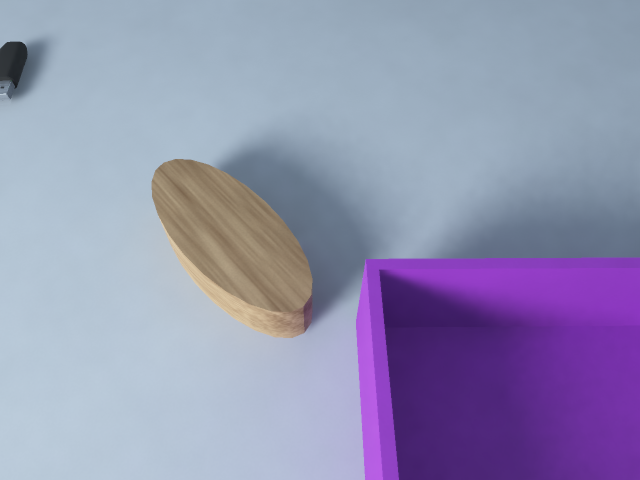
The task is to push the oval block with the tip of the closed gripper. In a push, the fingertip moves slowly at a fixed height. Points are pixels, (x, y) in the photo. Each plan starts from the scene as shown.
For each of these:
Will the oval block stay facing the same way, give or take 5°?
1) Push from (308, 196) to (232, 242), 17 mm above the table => No.
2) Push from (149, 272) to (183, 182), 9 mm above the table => No.
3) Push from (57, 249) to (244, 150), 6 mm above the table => No.
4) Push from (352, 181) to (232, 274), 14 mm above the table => No.
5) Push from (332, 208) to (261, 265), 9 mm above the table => No.
